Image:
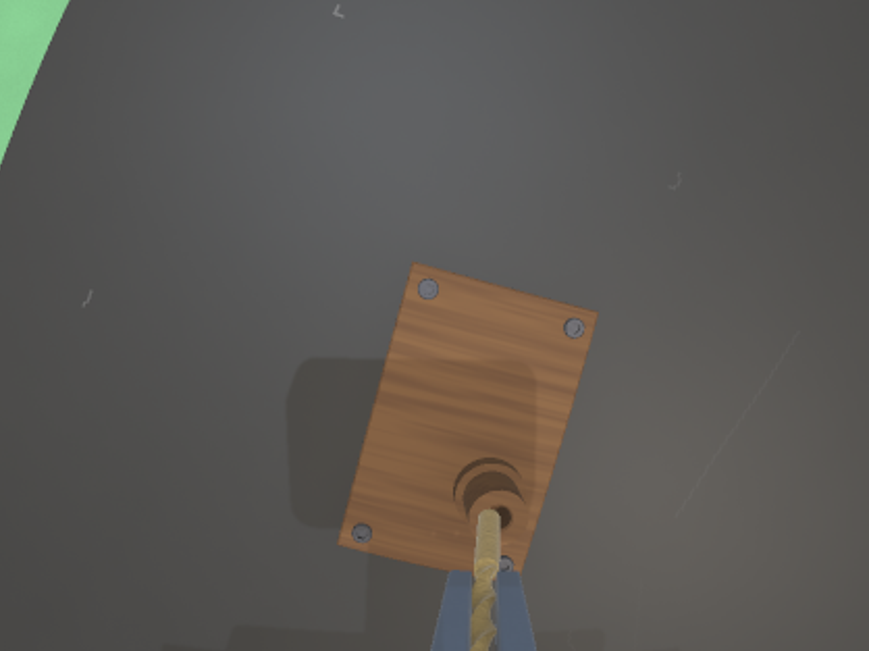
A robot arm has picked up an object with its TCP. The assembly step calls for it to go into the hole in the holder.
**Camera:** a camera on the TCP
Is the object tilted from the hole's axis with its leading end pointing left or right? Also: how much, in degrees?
right, 8 degrees
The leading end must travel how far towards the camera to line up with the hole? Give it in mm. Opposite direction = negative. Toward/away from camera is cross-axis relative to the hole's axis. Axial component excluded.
-5
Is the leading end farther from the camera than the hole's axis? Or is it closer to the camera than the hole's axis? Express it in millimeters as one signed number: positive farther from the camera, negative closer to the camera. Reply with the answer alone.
-5
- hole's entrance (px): x=498, y=518
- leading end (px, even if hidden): x=489, y=518
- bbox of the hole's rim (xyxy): [486, 506, 511, 530]
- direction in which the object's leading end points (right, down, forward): [0.03, 0.01, 1.00]
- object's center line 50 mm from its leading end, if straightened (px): x=527, y=628
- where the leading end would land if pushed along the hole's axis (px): x=483, y=500
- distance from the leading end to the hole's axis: 6 mm
